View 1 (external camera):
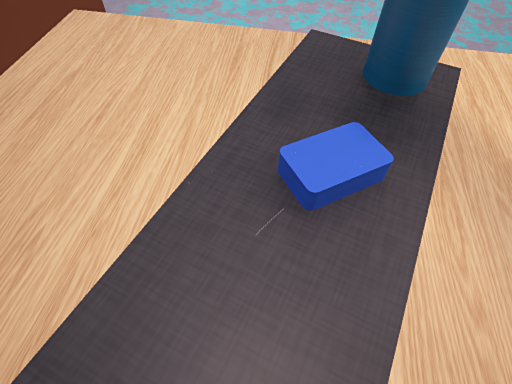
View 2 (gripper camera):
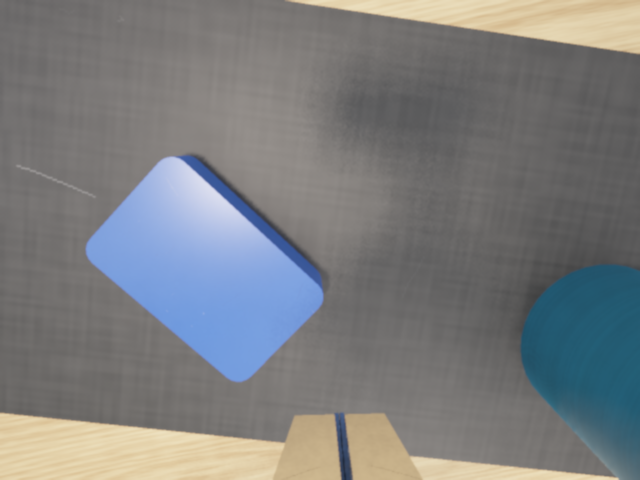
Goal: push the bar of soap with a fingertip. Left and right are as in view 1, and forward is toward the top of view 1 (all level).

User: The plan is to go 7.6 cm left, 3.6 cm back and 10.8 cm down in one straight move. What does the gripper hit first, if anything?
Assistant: Nothing
